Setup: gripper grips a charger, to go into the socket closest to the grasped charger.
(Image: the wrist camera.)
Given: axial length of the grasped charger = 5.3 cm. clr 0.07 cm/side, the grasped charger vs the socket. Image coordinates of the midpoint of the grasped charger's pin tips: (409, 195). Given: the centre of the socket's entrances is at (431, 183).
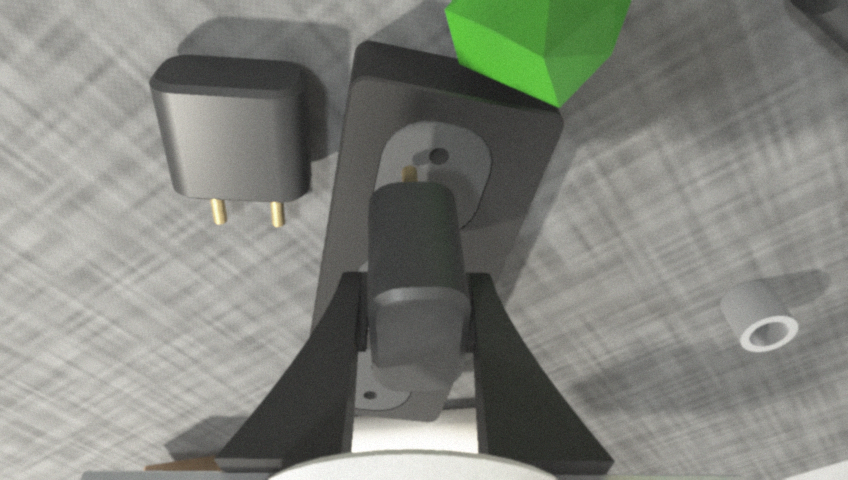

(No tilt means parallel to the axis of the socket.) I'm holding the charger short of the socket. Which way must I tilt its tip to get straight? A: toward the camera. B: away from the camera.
B
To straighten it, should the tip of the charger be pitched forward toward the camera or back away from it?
The tip should be pitched back away from the camera.
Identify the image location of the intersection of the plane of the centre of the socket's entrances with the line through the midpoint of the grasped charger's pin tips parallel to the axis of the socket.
(409, 191)
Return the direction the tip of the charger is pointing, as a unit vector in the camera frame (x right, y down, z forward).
[-0.05, -0.72, 0.69]
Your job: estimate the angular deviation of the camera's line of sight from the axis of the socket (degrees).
35
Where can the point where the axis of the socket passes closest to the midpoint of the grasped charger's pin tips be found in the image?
(431, 188)
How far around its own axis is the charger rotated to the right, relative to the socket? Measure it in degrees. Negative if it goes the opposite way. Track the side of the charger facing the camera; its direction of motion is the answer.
-12
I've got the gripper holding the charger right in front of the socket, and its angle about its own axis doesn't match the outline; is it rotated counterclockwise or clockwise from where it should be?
It's rotated 12° counterclockwise from where it should be.
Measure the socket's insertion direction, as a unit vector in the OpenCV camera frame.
[-0.03, -0.65, 0.76]
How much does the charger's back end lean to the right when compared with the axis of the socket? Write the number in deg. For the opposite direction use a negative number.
1
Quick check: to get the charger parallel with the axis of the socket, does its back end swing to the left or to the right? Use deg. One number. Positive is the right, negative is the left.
-1
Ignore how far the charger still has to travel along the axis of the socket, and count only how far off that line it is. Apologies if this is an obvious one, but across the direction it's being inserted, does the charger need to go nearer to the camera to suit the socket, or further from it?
nearer
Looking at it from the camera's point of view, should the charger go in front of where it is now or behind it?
front
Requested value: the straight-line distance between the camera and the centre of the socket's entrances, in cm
17.4 cm
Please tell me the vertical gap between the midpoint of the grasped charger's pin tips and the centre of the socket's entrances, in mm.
2.3
